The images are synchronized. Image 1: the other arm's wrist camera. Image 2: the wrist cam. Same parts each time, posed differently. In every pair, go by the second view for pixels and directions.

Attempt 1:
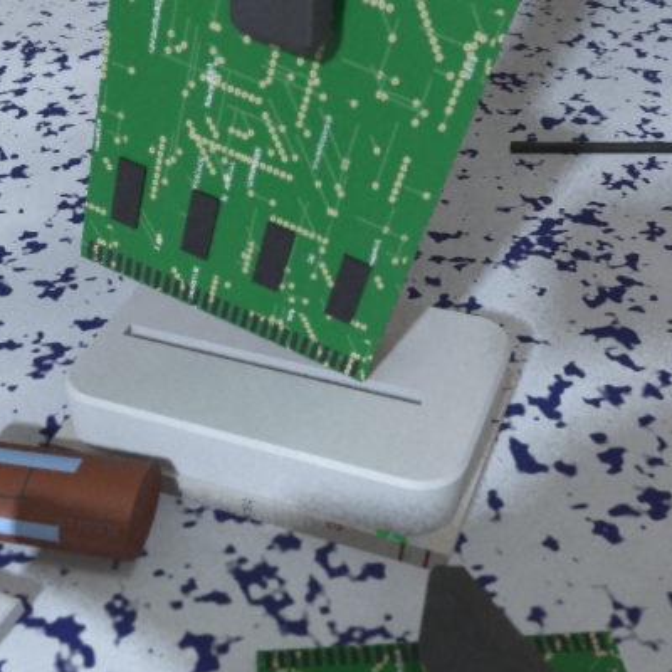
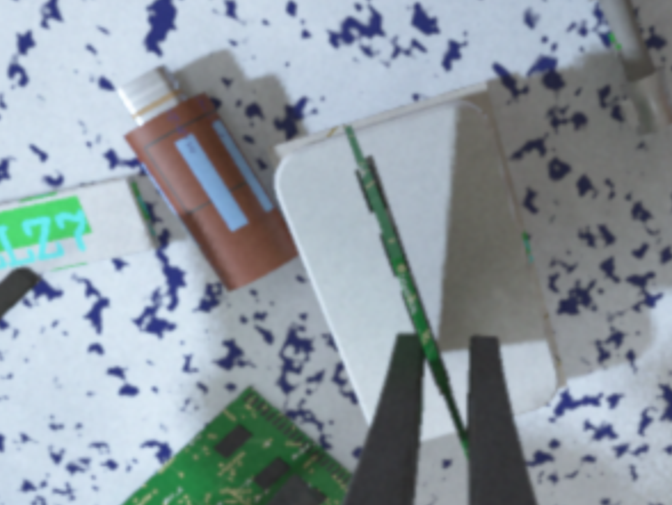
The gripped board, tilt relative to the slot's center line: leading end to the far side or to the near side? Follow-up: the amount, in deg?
near side, 6.1 degrees
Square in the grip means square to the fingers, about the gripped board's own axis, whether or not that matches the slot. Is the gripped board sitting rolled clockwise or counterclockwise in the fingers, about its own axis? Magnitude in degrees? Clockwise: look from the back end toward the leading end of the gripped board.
counterclockwise, 18.5 degrees
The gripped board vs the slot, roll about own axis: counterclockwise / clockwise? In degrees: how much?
counterclockwise, 0.2 degrees
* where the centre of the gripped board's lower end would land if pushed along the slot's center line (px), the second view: (396, 244)

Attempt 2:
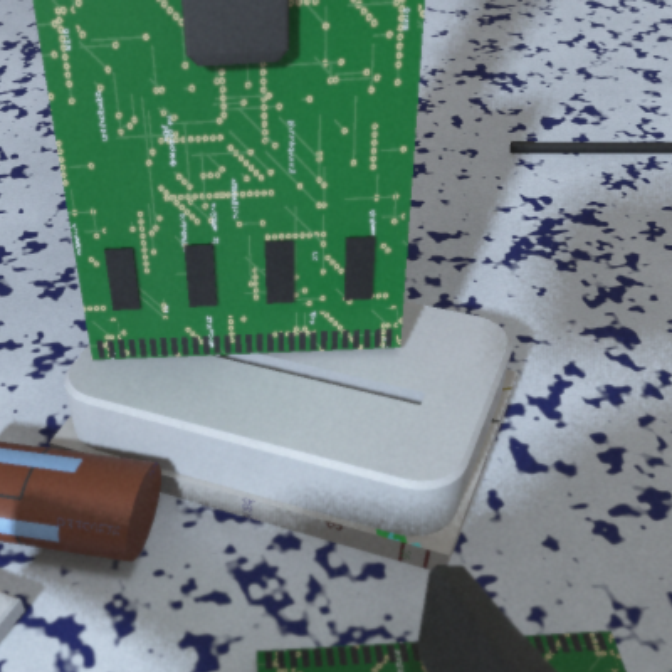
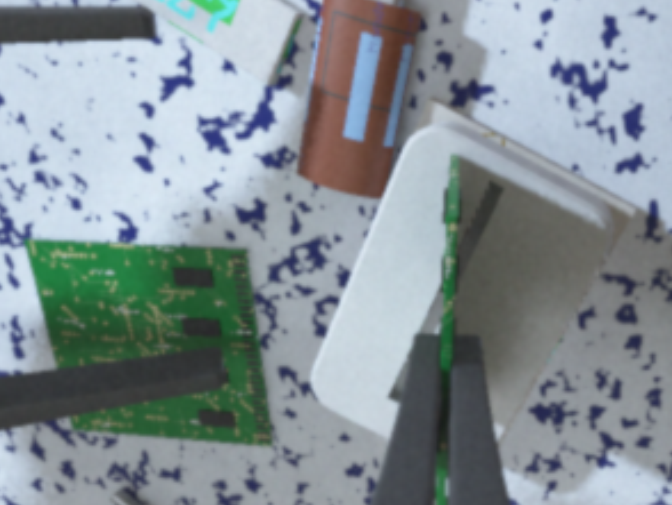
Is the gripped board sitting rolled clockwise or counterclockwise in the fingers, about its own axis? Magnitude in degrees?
0.0 degrees
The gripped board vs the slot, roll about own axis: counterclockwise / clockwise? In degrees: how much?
counterclockwise, 22.5 degrees
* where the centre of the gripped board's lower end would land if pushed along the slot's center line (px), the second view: (450, 283)

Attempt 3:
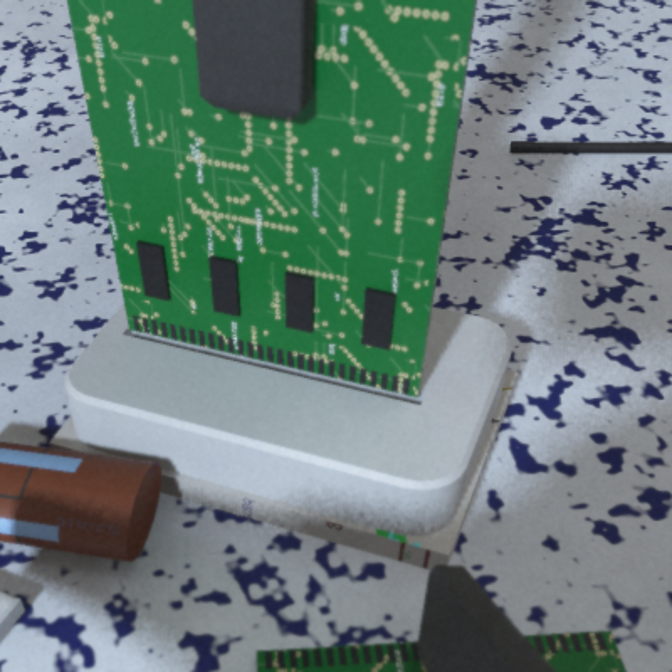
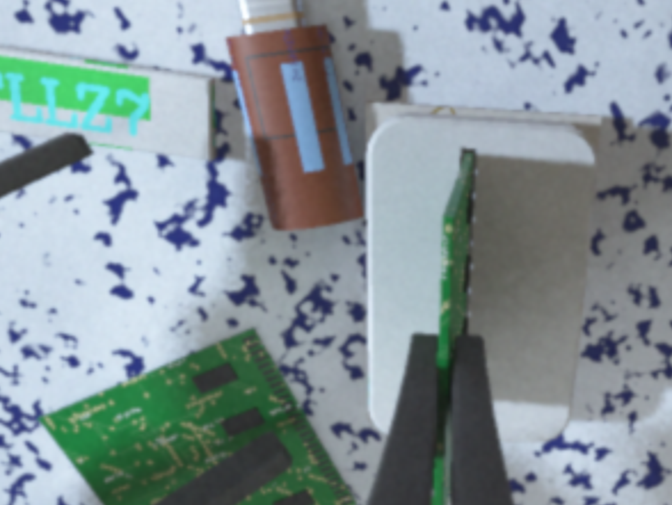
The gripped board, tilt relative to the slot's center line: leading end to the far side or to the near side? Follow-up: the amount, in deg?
far side, 0.1 degrees
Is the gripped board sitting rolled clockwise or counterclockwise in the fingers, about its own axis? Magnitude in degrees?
0.0 degrees
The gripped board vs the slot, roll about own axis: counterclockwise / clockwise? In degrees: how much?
0.0 degrees
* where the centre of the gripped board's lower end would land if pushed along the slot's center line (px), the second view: (463, 283)

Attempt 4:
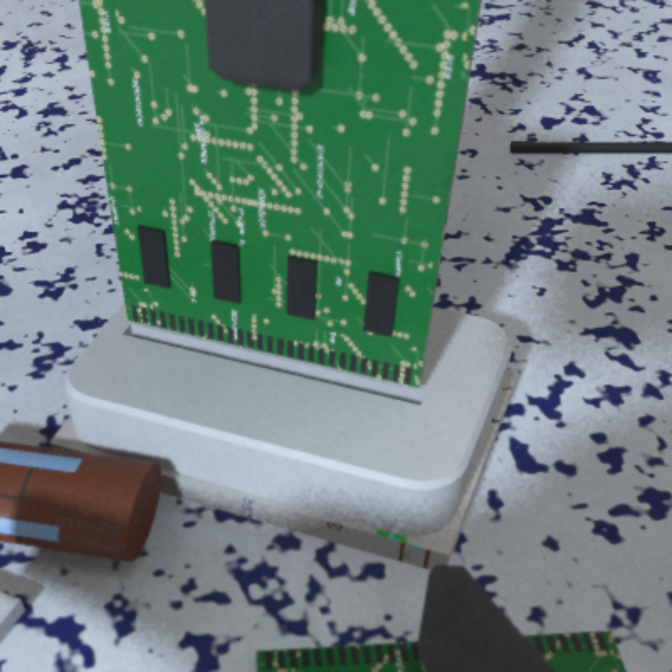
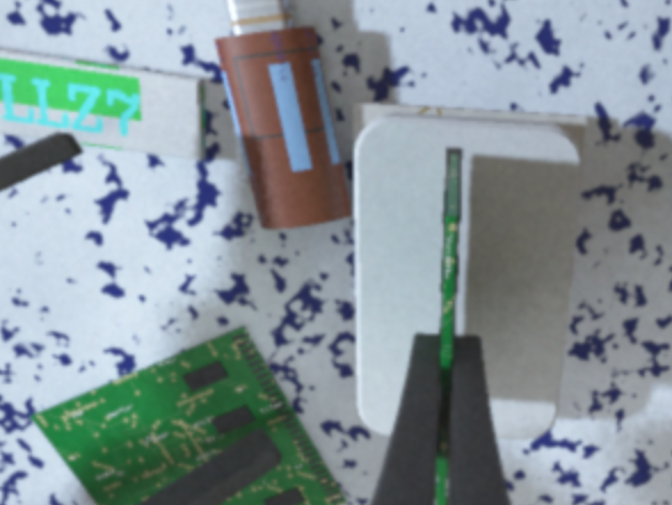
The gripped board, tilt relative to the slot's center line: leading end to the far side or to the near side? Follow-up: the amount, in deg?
0.0 degrees
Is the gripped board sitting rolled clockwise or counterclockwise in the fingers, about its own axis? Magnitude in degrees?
0.0 degrees
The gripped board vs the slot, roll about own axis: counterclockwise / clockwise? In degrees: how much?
0.0 degrees
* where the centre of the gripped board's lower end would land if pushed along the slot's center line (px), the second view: (449, 281)

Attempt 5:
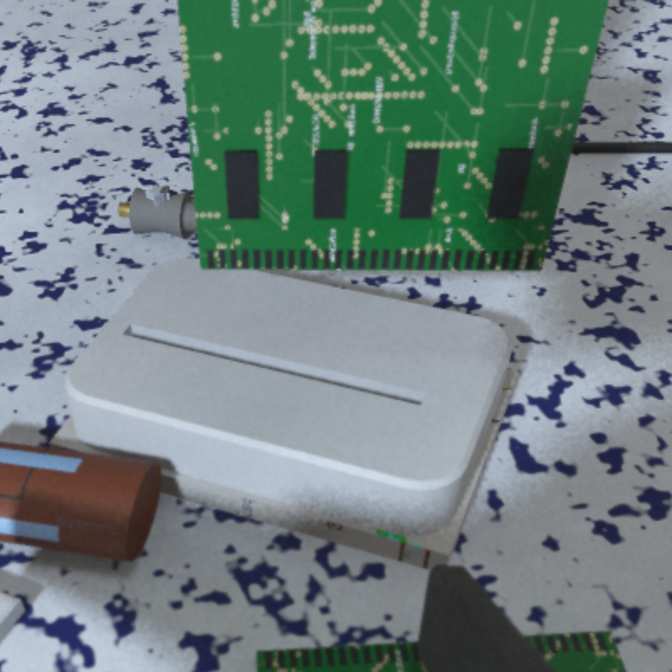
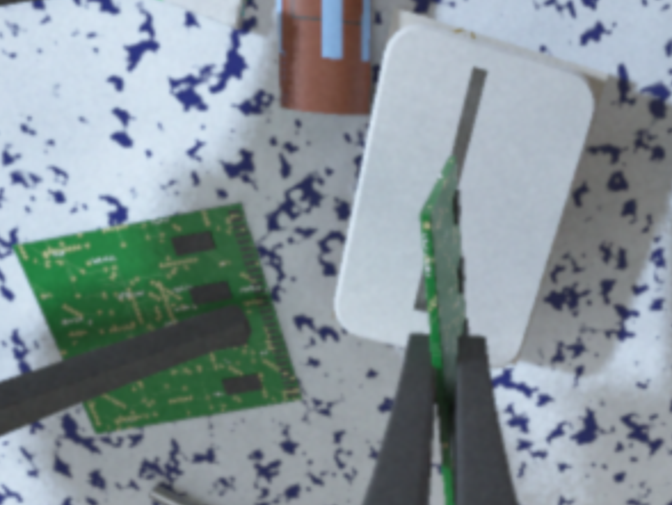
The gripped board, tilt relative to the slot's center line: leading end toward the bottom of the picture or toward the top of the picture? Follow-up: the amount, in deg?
down, 0.6 degrees
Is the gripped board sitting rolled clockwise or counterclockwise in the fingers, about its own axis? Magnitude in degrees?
counterclockwise, 6.2 degrees
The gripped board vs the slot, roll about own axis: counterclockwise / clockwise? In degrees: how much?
counterclockwise, 18.3 degrees
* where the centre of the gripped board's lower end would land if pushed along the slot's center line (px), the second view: (464, 266)

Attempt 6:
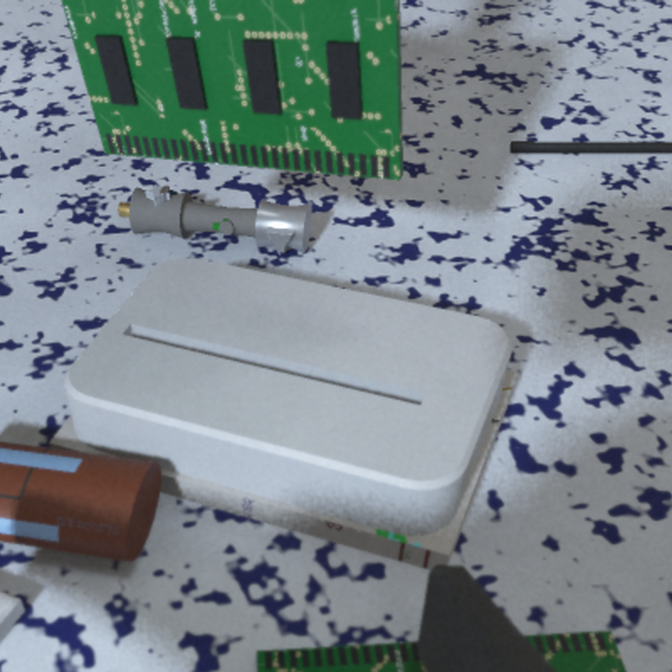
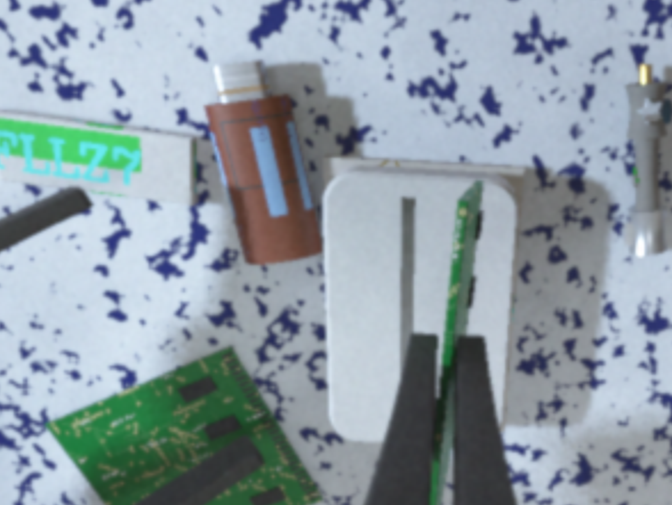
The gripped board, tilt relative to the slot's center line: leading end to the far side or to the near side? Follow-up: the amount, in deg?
far side, 6.2 degrees
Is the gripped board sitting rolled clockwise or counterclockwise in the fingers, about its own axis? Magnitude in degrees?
clockwise, 3.8 degrees
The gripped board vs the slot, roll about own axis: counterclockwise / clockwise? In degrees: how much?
clockwise, 3.5 degrees
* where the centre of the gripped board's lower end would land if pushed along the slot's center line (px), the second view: (465, 274)
